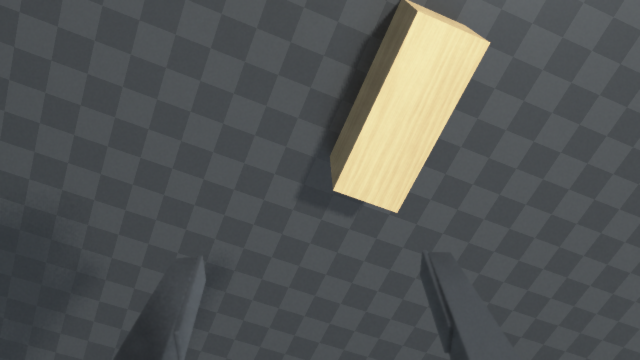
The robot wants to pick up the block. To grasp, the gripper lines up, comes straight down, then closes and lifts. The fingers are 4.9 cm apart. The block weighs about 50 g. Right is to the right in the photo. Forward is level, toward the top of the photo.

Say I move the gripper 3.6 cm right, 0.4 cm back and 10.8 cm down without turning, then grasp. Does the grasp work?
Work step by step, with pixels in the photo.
Open fingertips: (337, 117) and (454, 115)
Their height above the table: 2.4 cm
Way in: clear.
The fingers overlap it by 1.1 cm from their tips.
Width at the pads: 3.5 cm
Once gripped, the pads press on it about 20° from head-on.
Weight: about 50 g
Center of mass: (399, 107), 0.2 cm horizontally from the middle of where it's gripped
The pads can hold that.
Answer: Yes

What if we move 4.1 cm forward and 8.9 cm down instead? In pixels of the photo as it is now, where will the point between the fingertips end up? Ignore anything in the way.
(309, 11)

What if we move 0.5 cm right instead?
(333, 264)

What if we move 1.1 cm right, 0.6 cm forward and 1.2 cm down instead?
(356, 217)

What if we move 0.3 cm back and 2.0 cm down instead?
(312, 227)

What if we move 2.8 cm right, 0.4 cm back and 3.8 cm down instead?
(407, 198)

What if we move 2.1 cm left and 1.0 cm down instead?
(225, 240)

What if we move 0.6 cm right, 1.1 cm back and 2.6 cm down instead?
(334, 241)
